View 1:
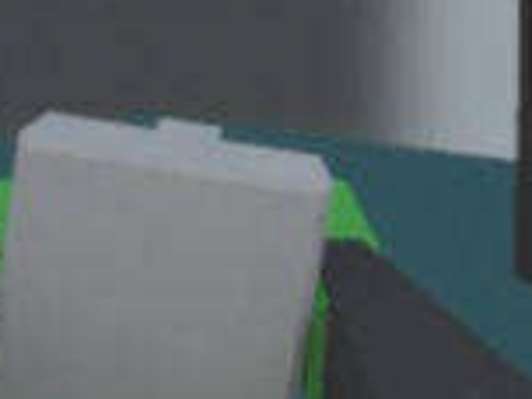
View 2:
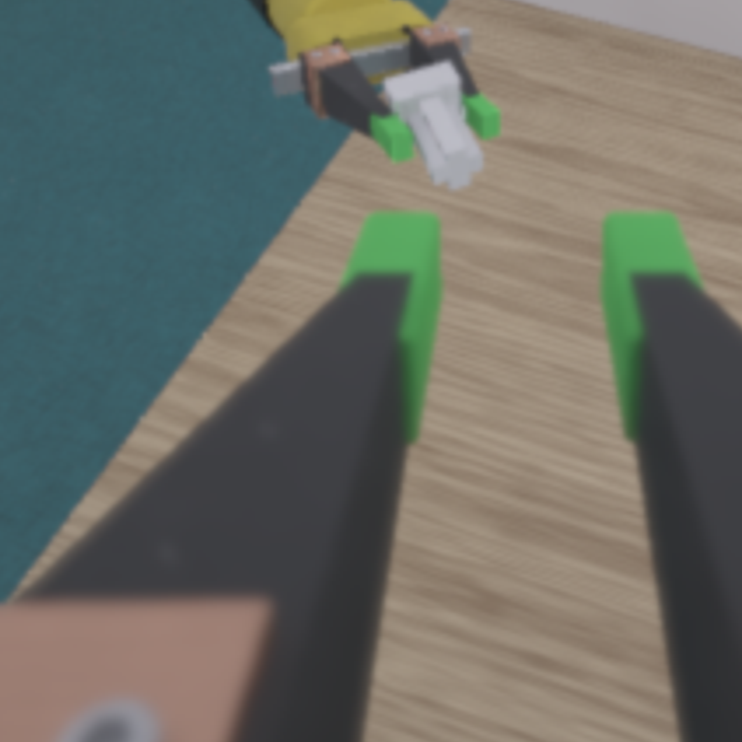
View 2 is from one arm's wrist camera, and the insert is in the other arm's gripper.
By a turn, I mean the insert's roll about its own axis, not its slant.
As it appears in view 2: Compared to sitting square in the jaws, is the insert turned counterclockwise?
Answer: Yes

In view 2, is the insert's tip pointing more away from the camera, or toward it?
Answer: Toward

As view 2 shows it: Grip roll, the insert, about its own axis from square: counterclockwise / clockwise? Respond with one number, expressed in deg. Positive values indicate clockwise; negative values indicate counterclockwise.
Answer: -9
